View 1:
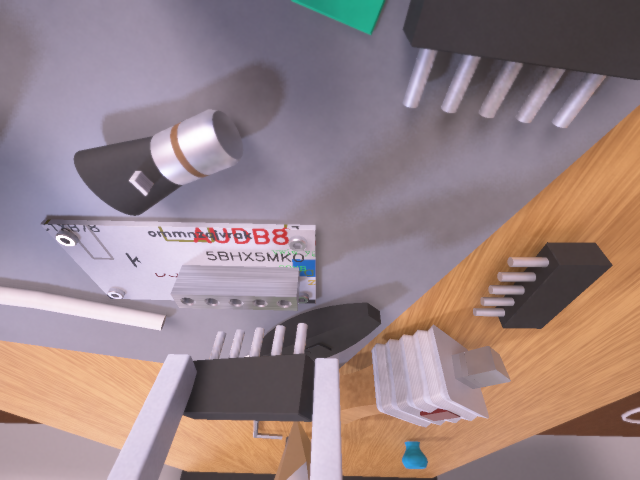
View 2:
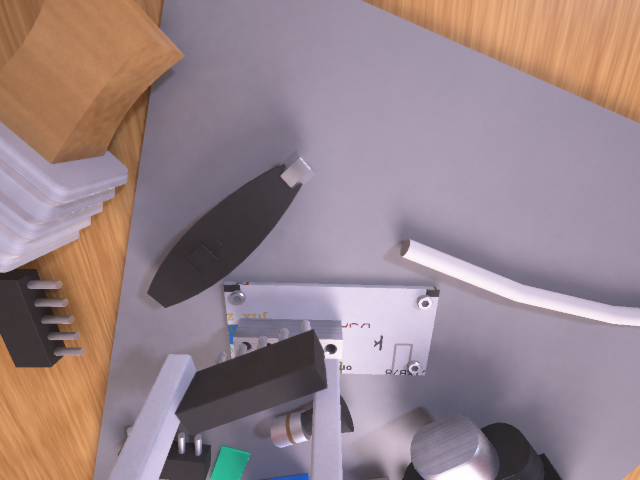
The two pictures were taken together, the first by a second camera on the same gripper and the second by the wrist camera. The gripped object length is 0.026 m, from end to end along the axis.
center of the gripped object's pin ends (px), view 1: (260, 329)
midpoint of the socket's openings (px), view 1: (235, 302)
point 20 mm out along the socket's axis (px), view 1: (221, 363)
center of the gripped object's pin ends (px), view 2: (263, 339)
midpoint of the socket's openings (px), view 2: (287, 348)
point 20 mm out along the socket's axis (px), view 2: (280, 391)
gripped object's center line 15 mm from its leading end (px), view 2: (256, 370)
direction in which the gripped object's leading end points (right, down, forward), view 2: [-0.04, -0.33, 0.94]
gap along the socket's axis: 5 mm
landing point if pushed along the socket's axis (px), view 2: (266, 329)
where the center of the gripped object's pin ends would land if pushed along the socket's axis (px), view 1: (262, 315)
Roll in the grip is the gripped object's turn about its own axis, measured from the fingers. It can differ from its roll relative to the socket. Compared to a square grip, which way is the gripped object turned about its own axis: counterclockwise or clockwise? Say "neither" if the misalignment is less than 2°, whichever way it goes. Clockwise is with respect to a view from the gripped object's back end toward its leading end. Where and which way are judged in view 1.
counterclockwise
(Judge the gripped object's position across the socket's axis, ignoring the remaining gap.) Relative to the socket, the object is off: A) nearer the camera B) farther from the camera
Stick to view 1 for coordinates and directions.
B
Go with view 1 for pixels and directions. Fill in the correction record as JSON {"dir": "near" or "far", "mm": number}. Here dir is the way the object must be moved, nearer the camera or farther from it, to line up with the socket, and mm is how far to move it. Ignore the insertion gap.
{"dir": "near", "mm": 6}
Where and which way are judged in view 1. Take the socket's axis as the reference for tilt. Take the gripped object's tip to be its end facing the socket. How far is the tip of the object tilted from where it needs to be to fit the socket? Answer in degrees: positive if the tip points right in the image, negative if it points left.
+3°
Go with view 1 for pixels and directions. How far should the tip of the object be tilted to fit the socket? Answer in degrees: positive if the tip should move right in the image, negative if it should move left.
-3°
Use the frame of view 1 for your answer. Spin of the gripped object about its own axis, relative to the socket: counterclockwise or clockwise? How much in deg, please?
23° counterclockwise
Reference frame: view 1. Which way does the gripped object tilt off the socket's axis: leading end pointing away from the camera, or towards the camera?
towards
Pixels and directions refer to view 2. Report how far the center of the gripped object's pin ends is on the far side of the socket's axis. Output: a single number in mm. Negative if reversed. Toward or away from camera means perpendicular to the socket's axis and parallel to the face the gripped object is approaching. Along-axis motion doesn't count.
-6
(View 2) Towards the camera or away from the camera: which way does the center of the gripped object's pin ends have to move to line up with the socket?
away
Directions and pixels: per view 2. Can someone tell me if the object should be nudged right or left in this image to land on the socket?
It should be nudged right.
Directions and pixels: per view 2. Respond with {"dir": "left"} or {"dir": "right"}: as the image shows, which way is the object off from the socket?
{"dir": "left"}
